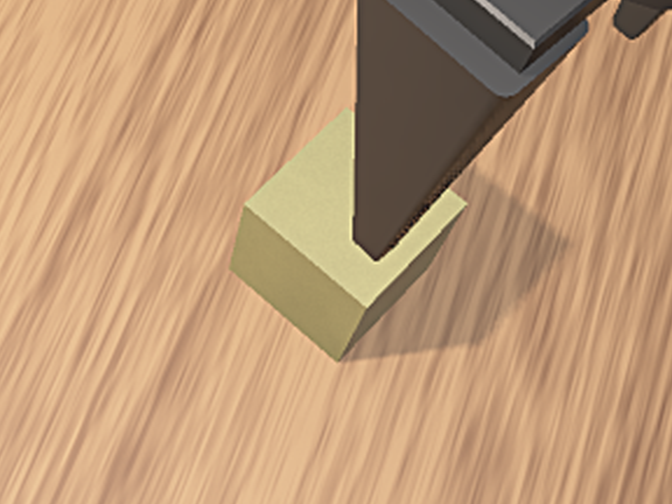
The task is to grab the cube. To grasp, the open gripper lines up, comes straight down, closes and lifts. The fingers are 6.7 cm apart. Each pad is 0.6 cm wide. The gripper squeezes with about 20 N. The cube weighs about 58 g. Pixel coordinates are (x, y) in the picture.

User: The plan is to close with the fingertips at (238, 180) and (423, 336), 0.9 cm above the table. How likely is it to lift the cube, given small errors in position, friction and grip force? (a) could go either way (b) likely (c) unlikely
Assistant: b
